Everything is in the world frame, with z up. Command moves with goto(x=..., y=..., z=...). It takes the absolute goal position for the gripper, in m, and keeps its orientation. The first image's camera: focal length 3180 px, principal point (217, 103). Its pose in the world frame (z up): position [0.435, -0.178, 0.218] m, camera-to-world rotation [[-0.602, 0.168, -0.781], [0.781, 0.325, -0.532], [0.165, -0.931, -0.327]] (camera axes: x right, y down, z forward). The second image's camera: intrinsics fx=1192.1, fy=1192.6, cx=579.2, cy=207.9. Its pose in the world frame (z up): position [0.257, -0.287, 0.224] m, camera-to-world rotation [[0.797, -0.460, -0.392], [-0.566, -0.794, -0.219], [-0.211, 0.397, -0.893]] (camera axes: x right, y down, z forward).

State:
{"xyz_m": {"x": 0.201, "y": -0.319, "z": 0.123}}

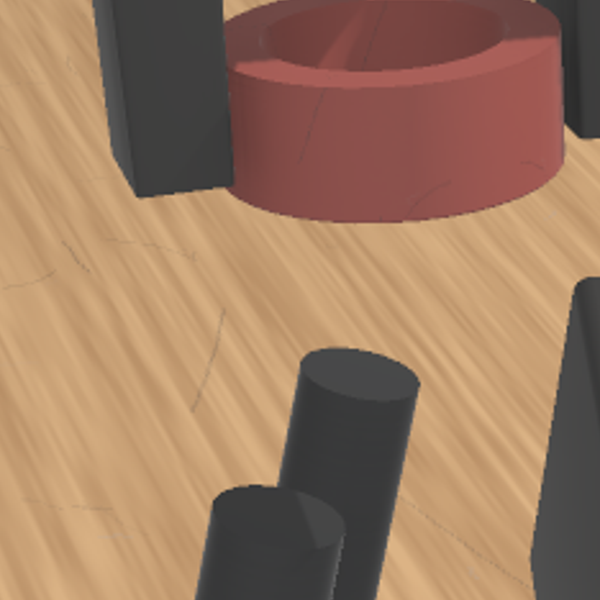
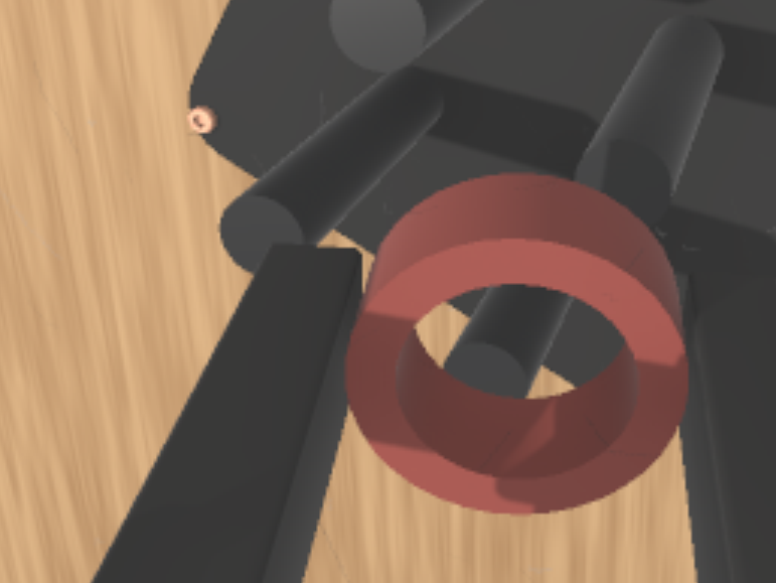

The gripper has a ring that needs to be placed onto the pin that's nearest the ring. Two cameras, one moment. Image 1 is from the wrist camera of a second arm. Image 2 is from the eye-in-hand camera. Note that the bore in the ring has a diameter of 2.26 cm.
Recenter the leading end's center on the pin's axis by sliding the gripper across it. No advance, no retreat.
goto(x=0.203, y=-0.322, z=0.123)
